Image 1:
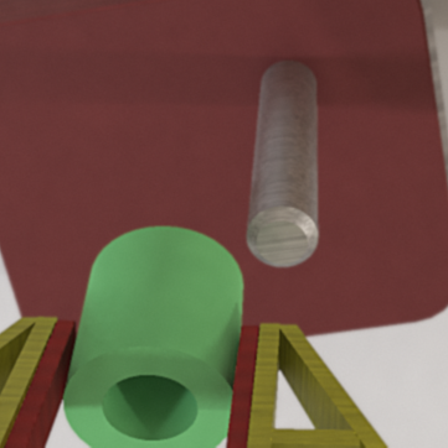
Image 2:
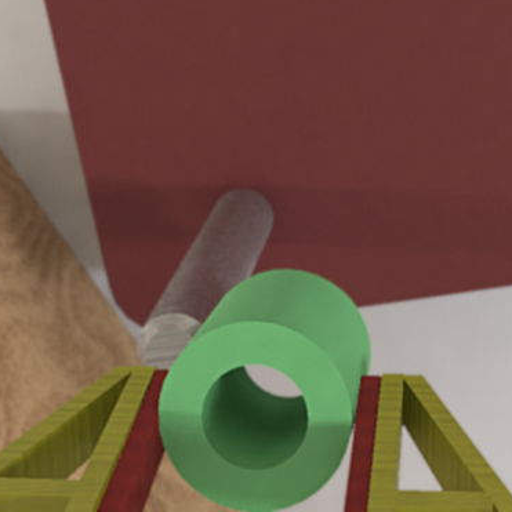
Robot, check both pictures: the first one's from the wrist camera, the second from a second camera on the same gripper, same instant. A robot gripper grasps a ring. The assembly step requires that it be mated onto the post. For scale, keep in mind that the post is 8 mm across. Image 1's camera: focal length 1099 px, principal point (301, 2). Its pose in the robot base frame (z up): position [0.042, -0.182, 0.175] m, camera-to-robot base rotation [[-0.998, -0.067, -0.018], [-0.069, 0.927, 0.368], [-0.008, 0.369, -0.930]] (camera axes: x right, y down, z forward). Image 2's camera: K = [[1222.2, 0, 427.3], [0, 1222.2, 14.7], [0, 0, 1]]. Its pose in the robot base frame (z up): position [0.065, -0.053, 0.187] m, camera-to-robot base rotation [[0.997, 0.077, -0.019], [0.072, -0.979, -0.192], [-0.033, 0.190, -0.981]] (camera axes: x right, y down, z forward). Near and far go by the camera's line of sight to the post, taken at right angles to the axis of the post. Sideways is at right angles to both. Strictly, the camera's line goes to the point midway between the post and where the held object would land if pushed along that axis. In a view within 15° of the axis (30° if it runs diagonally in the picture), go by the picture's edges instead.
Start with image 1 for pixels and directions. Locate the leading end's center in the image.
(167, 282)
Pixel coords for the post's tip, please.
(282, 242)
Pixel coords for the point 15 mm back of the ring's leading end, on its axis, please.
(152, 393)
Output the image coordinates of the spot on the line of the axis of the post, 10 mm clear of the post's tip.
(279, 298)
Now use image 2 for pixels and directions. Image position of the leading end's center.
(287, 351)
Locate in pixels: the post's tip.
(172, 354)
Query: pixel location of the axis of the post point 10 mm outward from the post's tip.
(147, 404)
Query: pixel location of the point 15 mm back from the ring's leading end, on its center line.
(258, 409)
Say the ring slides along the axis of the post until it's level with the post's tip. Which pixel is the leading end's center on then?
(293, 333)
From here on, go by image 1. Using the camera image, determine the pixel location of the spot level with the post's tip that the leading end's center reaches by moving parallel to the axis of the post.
(171, 261)
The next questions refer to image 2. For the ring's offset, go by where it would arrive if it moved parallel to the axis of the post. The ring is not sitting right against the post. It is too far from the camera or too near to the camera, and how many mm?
Too near to the camera, by 7.1 mm.
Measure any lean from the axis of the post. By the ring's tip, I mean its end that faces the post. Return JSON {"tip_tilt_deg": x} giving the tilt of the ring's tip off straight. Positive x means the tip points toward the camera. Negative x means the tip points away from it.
{"tip_tilt_deg": -7}
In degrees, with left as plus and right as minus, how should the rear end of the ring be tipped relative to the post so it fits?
-4°
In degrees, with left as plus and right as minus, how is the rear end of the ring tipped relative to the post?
+4°
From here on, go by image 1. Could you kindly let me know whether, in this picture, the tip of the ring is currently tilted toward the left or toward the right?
The tip is tilted toward the left.
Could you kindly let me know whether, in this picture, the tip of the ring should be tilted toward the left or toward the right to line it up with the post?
The tip should be tilted toward the right.
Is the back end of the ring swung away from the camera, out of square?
Yes
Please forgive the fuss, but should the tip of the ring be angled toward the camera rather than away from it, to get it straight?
No
